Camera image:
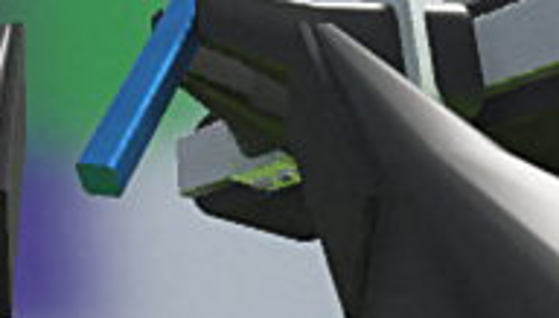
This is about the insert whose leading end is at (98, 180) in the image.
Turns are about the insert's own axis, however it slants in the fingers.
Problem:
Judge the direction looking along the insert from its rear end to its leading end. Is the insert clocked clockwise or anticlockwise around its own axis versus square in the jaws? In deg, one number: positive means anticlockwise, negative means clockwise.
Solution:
28
